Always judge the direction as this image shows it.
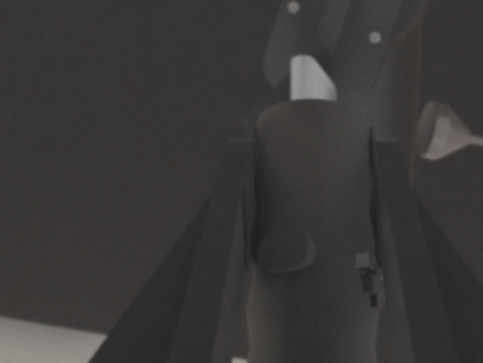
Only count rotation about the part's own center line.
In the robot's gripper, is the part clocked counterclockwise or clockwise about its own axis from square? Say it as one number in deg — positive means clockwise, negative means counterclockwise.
-22.7
